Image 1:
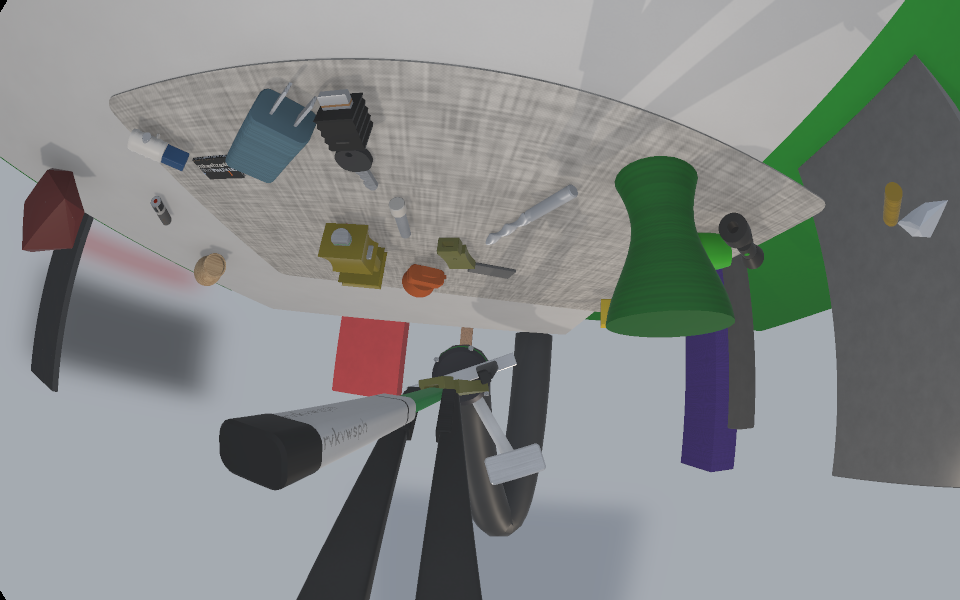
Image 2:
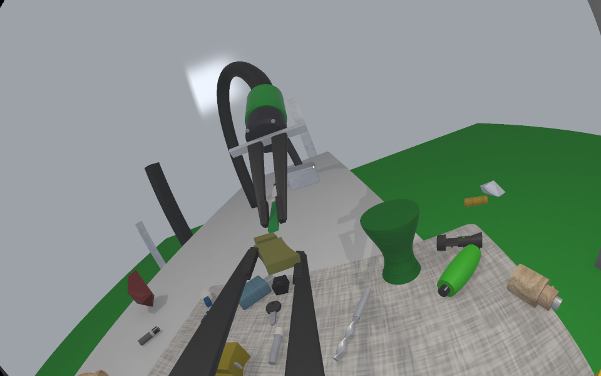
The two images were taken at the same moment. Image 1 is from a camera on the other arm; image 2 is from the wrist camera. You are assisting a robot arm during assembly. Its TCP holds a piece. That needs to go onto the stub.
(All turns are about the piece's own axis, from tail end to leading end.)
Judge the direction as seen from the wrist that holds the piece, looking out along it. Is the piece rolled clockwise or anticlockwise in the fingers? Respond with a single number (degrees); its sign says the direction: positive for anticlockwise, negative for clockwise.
13
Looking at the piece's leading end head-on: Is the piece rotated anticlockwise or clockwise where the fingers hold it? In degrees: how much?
13 deg clockwise
